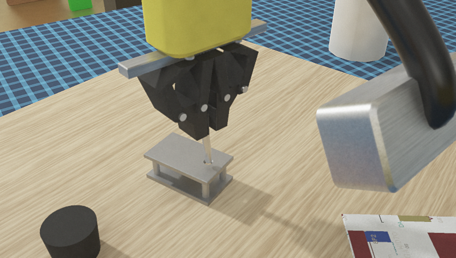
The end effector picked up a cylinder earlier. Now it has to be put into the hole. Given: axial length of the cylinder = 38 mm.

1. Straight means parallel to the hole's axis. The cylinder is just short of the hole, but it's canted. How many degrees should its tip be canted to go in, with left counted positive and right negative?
+5°
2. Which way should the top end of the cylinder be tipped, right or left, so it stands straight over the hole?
It should be tipped right.
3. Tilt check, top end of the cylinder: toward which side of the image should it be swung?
Right
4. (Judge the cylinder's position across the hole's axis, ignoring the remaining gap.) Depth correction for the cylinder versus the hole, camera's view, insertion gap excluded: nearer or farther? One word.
farther
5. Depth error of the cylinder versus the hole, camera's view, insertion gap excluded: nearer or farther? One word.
nearer
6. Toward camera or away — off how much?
4.1 mm toward the camera.
